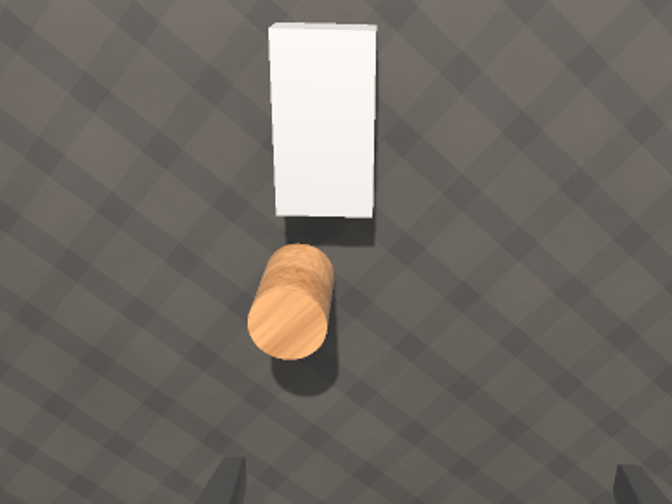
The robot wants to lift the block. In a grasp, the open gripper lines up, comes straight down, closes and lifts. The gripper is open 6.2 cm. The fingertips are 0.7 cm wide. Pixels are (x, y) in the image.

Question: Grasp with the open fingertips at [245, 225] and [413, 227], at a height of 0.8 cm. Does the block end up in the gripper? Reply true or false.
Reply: false
